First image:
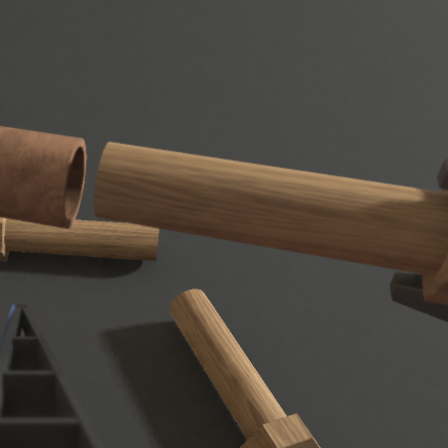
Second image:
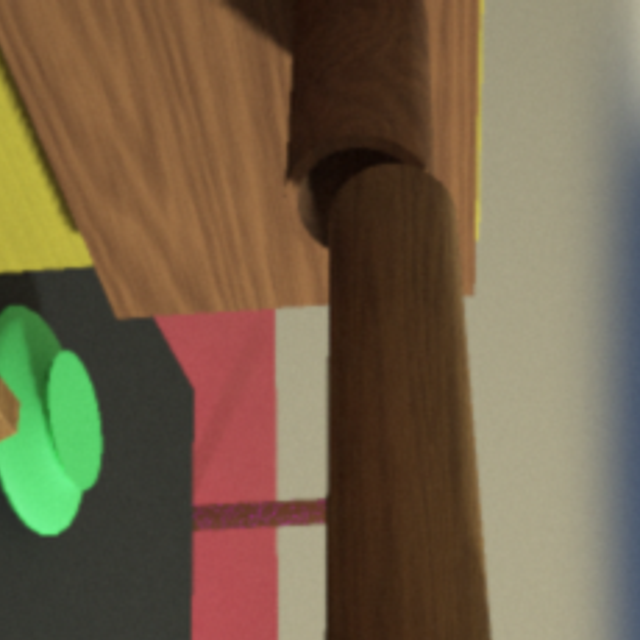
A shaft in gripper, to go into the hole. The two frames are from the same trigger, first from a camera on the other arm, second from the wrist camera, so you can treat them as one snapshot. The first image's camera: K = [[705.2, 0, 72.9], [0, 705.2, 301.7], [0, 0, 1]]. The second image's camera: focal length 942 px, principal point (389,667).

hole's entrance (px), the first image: (75,184)
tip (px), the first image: (103,180)
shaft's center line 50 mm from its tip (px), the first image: (292,210)
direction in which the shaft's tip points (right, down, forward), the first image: [-0.96, -0.19, 0.20]
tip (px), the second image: (392,223)
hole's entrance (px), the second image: (360,206)
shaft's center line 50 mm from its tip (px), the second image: (401,471)
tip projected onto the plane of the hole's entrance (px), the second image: (392,185)
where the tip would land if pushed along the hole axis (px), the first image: (71,175)
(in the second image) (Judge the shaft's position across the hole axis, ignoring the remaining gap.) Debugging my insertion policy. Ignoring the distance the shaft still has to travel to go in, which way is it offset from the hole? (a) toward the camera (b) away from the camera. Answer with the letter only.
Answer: a
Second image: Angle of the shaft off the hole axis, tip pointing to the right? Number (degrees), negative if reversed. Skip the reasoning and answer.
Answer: -0.6
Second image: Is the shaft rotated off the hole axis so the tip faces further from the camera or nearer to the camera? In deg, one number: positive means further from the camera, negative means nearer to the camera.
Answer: +1.3
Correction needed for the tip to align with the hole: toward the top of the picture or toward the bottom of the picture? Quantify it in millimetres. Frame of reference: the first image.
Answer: down, 2.2 mm
